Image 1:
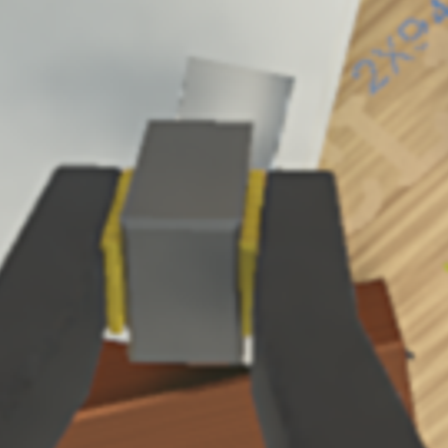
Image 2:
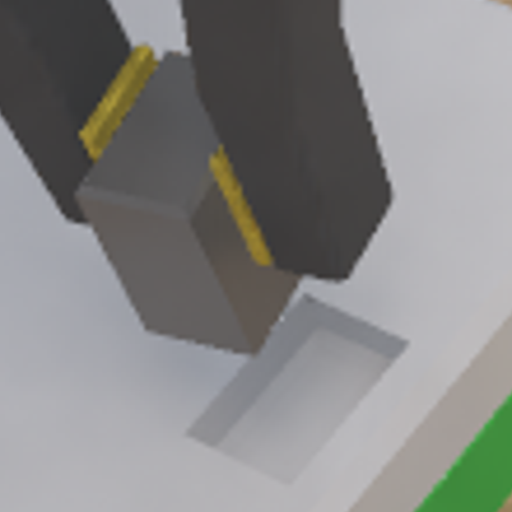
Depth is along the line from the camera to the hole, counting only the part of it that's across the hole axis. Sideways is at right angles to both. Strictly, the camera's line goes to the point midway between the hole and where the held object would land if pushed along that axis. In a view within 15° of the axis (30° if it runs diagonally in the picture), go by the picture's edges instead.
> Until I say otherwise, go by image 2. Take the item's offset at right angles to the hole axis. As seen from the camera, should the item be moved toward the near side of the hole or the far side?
near
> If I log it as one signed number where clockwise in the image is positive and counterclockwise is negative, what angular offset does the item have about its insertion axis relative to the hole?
-12°
